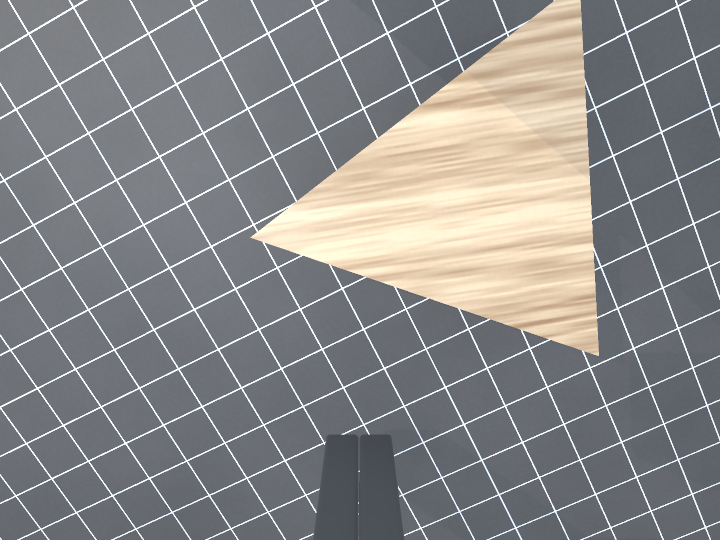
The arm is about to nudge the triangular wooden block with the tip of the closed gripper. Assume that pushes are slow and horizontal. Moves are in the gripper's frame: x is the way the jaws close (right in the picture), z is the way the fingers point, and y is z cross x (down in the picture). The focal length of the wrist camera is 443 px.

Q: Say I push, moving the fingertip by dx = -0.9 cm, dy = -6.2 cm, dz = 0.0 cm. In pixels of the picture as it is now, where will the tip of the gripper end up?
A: (316, 204)

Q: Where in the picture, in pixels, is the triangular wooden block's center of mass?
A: (457, 198)

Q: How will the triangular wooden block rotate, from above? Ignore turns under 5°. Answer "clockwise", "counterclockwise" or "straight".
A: clockwise

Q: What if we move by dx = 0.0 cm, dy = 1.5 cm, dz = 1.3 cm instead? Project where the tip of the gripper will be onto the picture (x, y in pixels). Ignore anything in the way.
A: (358, 481)
